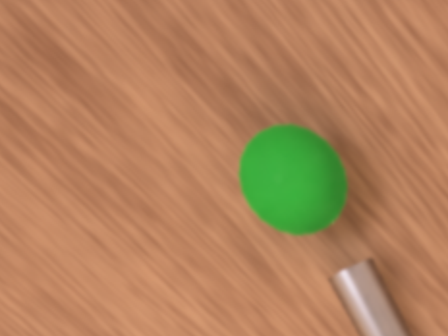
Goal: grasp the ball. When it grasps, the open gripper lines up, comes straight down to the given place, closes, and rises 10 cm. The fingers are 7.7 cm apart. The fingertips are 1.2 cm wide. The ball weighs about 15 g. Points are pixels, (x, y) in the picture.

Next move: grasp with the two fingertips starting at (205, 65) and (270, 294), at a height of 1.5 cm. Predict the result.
A finger catches its edge, and pushes it aside.
